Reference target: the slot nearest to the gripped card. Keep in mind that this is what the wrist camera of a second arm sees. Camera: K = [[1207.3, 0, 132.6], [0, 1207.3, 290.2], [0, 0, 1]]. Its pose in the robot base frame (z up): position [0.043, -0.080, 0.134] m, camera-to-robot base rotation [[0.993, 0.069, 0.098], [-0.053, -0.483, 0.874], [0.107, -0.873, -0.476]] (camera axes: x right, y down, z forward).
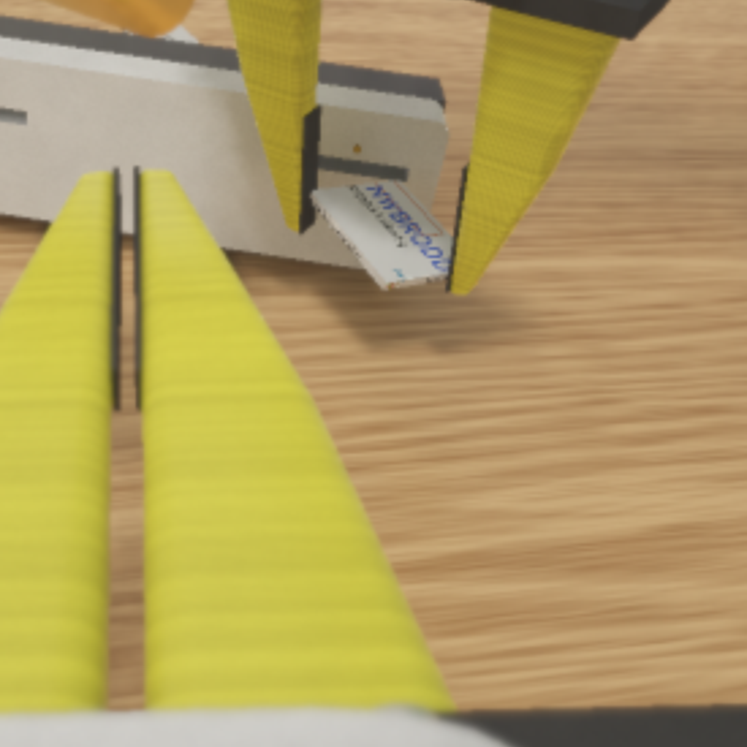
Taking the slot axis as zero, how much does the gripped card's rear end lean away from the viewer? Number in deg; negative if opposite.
22.1
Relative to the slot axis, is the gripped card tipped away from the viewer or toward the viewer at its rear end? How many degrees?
22.1° away
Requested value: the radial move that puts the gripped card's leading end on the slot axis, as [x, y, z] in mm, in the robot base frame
[-0.1, 0.0, 1.4]
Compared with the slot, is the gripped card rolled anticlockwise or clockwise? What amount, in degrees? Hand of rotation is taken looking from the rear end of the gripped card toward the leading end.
2.2° clockwise
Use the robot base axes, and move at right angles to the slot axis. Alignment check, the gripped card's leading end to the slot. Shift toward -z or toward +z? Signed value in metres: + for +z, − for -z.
0.0014
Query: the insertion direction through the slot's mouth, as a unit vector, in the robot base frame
[0.18, 0.98, 0.00]
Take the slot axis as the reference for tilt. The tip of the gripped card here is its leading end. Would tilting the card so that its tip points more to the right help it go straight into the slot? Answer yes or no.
yes
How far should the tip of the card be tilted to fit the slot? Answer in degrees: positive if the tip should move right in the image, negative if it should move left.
+26.9°
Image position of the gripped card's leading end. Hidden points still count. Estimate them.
[353, 188]
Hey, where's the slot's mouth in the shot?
[353, 167]
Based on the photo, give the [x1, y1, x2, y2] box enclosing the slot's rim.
[296, 151, 410, 182]
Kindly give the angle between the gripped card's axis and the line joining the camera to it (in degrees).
50.9
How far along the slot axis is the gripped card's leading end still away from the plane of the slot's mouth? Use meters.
0.0092 m
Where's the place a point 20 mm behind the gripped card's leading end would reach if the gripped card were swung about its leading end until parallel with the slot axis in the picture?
[356, 225]
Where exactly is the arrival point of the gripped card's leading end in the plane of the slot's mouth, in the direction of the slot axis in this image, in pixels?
[352, 172]
